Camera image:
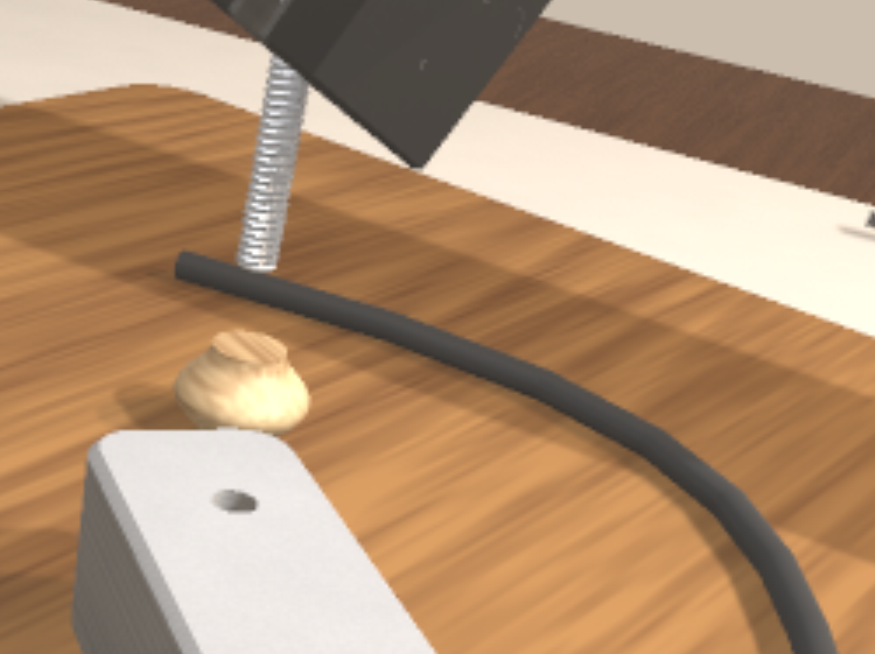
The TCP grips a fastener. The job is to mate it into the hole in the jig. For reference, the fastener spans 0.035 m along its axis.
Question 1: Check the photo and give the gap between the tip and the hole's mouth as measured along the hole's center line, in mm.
31 mm
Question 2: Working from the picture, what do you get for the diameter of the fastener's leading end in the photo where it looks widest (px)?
42 px
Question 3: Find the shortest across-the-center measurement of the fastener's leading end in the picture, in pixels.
14 px
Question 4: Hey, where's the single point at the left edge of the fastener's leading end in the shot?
[235, 260]
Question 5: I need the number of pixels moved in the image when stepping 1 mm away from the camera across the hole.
3.6
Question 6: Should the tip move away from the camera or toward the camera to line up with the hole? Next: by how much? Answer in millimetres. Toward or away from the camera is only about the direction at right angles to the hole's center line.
Away, 1 mm
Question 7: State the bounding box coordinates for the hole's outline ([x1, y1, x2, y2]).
[211, 490, 257, 513]
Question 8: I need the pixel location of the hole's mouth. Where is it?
[234, 501]
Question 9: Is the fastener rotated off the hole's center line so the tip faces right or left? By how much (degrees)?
Left, 1°
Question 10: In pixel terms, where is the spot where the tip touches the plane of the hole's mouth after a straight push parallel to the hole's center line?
[217, 502]
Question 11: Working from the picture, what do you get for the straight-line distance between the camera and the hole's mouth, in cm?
20.1 cm
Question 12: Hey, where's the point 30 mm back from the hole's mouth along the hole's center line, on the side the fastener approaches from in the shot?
[273, 271]
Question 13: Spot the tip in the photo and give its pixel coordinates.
[256, 264]
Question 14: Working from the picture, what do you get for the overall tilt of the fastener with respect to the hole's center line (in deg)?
1°
